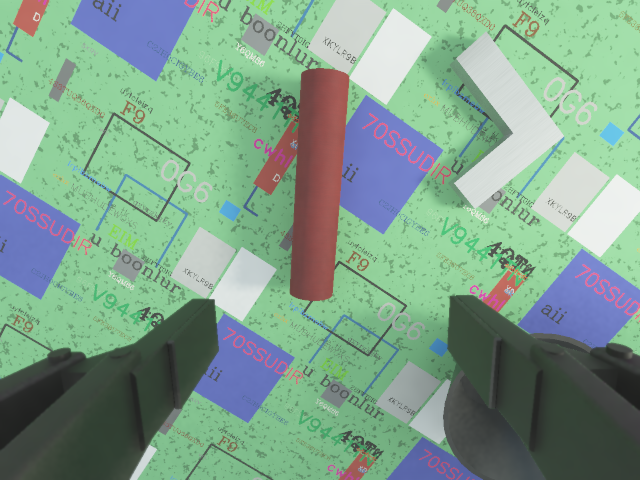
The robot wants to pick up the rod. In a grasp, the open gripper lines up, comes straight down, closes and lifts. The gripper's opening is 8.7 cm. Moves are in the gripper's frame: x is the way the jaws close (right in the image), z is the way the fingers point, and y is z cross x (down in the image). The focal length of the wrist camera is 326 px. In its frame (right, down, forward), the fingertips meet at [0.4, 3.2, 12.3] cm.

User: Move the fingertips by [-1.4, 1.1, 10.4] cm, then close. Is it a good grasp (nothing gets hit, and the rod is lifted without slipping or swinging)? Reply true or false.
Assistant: false

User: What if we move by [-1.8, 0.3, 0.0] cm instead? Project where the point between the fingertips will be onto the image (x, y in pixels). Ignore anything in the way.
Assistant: [285, 332]

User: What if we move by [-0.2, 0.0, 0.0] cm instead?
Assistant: [325, 323]

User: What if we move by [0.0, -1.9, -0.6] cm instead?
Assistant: [330, 278]

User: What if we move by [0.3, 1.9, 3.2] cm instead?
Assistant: [338, 331]

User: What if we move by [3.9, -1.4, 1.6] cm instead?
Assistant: [423, 273]

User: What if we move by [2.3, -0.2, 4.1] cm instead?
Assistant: [376, 284]

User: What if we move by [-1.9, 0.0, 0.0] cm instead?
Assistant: [281, 324]

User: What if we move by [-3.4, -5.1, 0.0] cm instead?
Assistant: [233, 189]
